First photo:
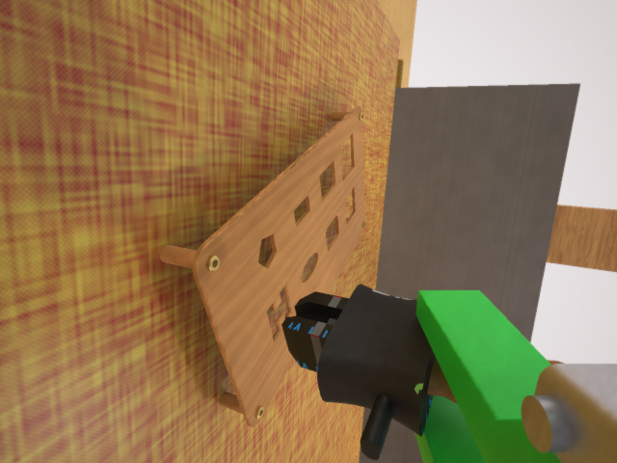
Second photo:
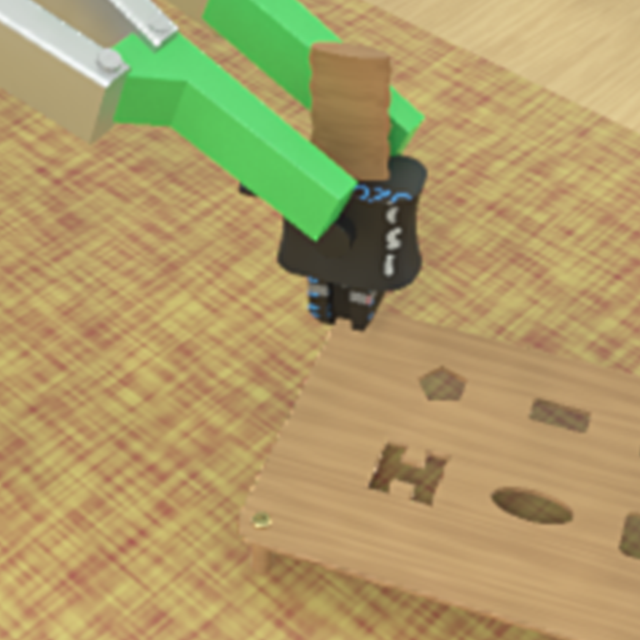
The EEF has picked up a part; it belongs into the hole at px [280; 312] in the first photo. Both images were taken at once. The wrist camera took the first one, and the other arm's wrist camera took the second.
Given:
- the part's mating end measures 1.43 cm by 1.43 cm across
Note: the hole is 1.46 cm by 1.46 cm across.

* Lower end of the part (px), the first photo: (294, 324)
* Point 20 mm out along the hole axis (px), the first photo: (329, 324)
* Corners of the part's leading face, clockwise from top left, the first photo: (299, 299), (305, 325), (288, 350), (281, 324)
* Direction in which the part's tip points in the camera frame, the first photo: [-0.88, -0.11, 0.47]
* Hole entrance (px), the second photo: (408, 470)
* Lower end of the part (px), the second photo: (349, 314)
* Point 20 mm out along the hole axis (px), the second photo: (415, 411)
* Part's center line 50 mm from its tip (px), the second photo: (349, 115)
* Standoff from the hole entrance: 20.1 mm
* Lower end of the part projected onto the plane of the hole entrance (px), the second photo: (345, 376)
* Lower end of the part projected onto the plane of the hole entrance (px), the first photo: (233, 309)

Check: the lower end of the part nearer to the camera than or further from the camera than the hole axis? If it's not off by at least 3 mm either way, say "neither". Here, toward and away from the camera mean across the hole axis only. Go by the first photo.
Nearer

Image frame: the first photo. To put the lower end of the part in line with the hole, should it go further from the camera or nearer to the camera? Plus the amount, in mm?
Further, 32.3 mm

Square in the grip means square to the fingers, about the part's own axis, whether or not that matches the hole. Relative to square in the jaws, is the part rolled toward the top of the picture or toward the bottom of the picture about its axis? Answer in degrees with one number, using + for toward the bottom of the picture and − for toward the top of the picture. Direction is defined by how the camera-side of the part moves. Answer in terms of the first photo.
+14

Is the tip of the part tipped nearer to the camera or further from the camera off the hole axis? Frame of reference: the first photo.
Further

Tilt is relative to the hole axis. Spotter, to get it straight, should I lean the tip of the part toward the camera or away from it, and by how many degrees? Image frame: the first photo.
Toward the camera, 5°
